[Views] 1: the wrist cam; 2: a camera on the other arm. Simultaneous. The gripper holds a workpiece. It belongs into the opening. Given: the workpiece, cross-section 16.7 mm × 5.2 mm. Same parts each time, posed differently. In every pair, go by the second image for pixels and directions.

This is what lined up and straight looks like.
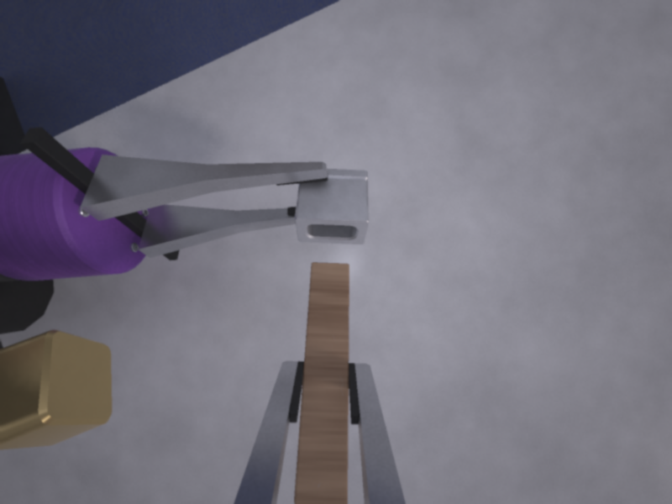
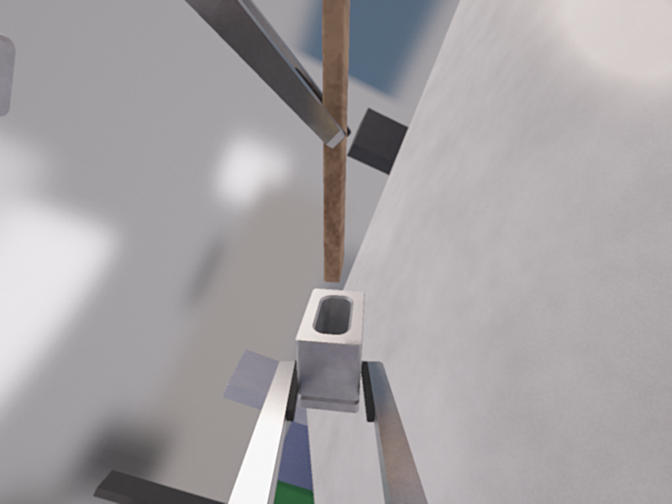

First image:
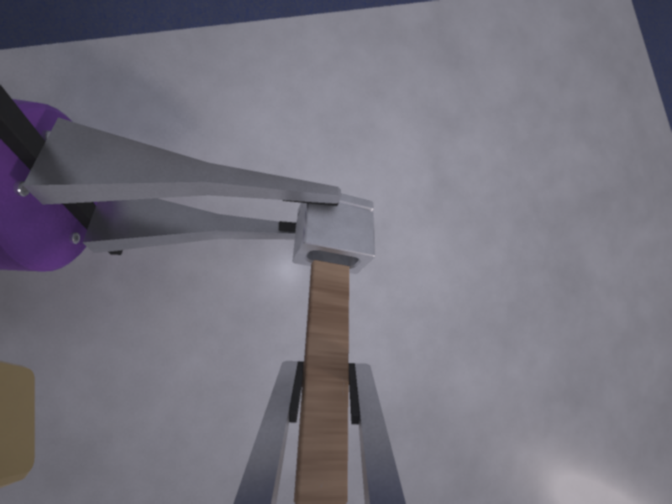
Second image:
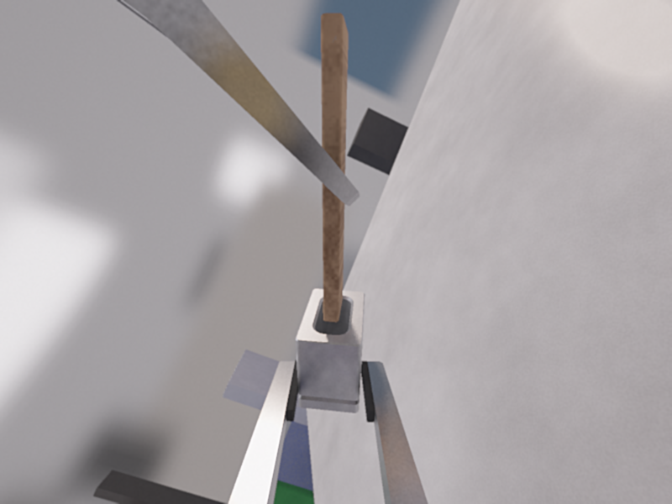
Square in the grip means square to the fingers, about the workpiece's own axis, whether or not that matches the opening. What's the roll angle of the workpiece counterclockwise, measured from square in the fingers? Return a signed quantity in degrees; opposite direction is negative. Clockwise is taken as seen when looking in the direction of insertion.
-18
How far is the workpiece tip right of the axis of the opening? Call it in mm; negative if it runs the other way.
-0.2
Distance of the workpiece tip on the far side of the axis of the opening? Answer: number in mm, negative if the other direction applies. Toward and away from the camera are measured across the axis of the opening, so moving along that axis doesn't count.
-1.0

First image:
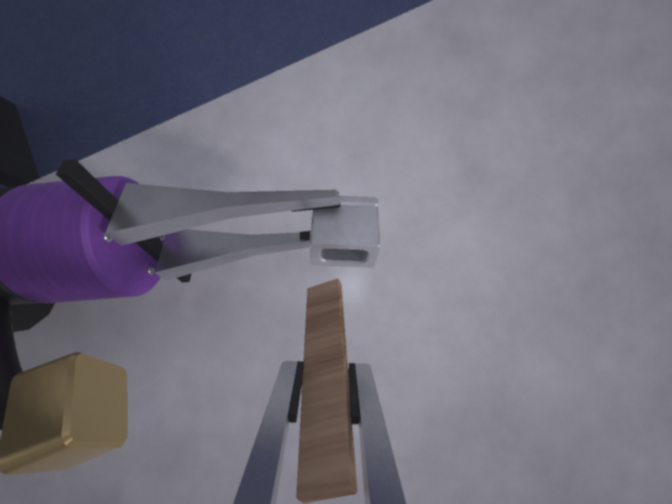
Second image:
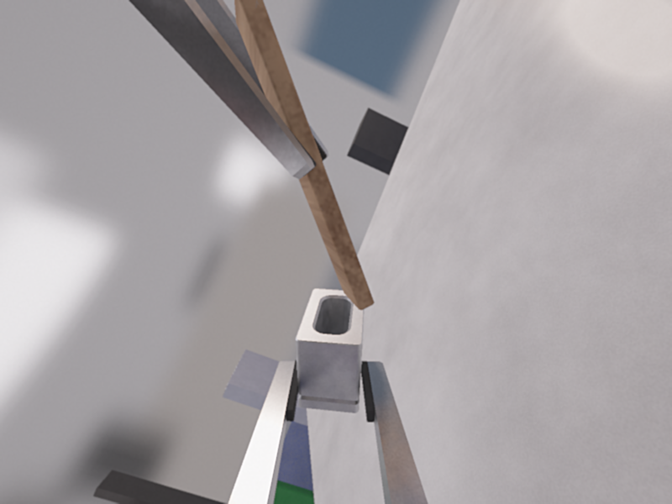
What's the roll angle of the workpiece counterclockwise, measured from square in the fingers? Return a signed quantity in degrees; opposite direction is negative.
24
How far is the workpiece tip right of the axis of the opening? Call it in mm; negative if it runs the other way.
8.0
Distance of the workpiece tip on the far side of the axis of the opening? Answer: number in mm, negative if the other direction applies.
-9.6

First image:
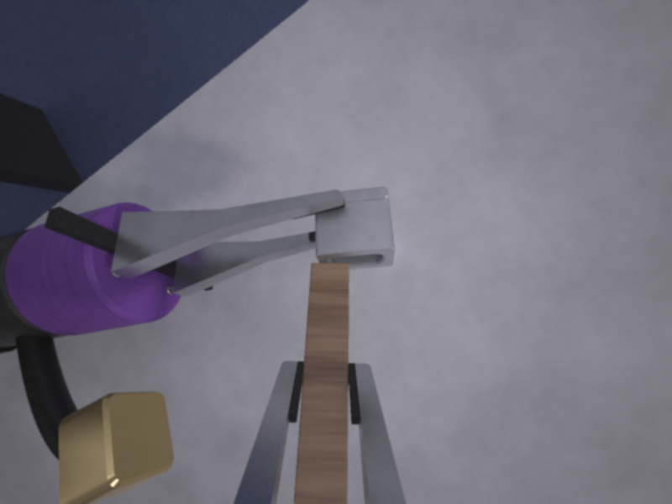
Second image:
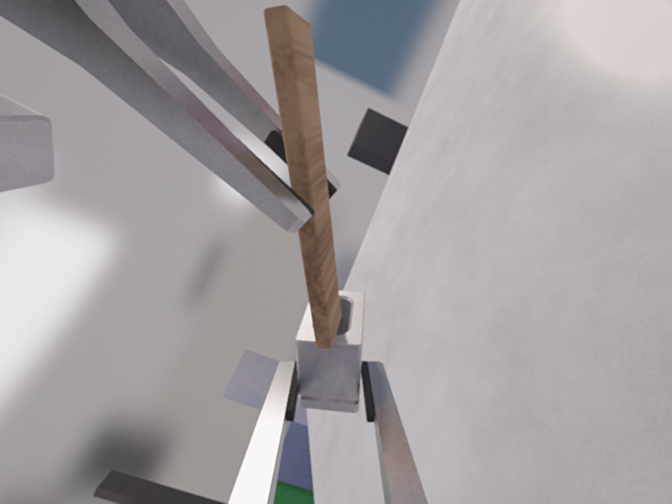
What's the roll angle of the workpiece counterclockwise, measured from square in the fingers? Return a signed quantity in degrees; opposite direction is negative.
5
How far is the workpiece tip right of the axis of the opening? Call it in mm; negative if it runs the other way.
-1.6
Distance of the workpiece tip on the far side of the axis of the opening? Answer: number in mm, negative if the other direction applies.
-11.5

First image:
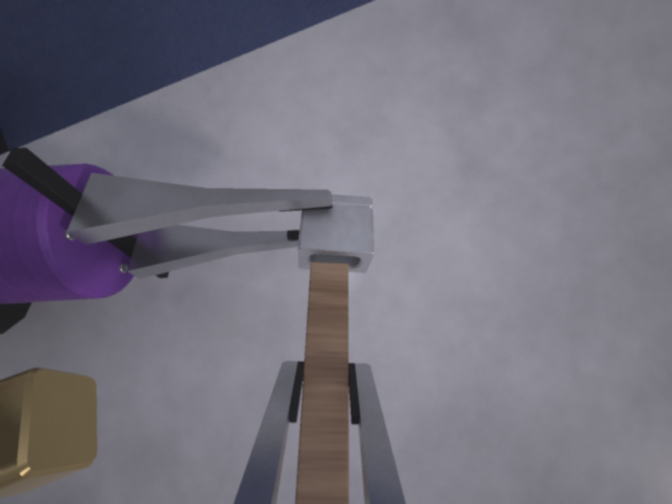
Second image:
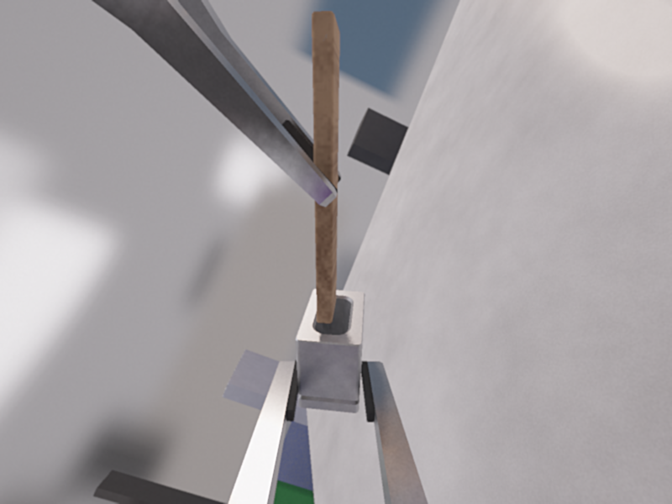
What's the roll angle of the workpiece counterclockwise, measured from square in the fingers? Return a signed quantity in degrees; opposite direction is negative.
-2
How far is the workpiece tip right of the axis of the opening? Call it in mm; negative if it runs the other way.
-2.5
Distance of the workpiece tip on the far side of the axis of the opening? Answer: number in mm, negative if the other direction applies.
-2.1
